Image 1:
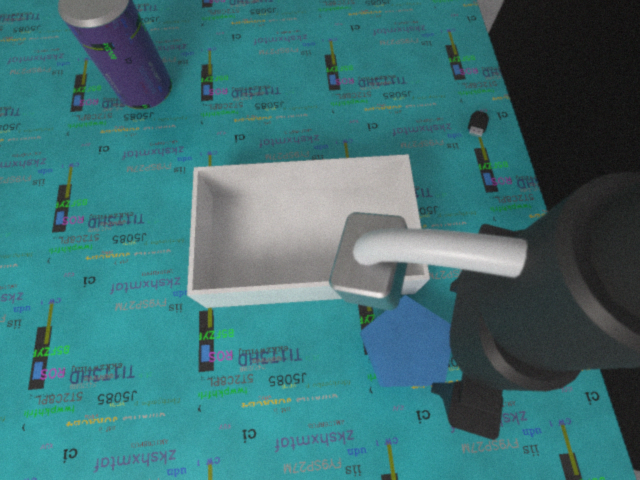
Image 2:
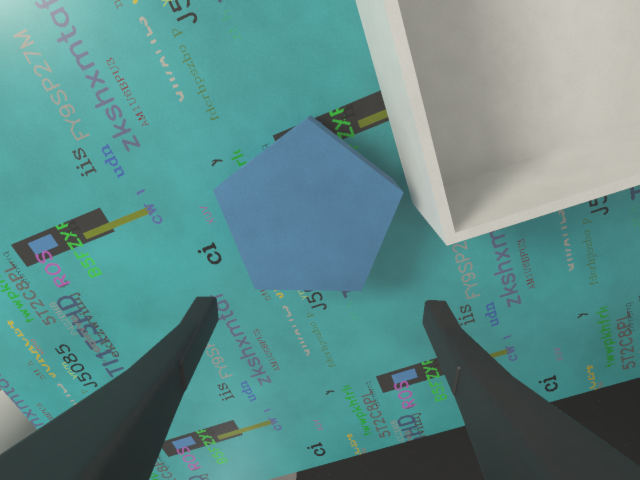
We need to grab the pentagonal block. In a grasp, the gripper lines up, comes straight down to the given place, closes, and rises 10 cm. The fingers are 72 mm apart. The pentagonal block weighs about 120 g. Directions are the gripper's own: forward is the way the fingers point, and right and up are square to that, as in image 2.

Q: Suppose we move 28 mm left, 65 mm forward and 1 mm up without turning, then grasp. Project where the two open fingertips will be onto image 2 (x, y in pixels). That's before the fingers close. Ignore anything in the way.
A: [196, 239] and [337, 241]

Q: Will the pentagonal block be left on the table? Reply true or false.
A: true

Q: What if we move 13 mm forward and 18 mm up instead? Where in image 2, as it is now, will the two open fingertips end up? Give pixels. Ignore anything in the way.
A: [223, 247] and [419, 250]

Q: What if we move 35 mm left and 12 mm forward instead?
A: [134, 290] and [322, 293]

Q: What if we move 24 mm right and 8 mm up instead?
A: [285, 288] and [496, 291]

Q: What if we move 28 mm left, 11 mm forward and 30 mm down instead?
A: [162, 358] and [339, 360]

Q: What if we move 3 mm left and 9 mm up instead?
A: [206, 285] and [416, 289]

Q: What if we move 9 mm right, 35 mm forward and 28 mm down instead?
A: [263, 321] and [418, 323]

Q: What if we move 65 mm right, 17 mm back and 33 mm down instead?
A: [402, 421] and [614, 425]
